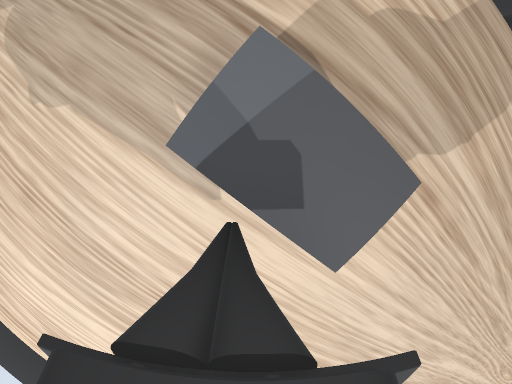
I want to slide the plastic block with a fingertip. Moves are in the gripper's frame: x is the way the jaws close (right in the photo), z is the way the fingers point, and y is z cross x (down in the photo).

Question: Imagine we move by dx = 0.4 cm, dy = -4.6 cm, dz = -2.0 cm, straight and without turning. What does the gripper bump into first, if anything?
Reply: The plastic block

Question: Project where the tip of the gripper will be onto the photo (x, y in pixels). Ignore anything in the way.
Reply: [231, 155]

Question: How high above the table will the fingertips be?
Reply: 3.9 cm
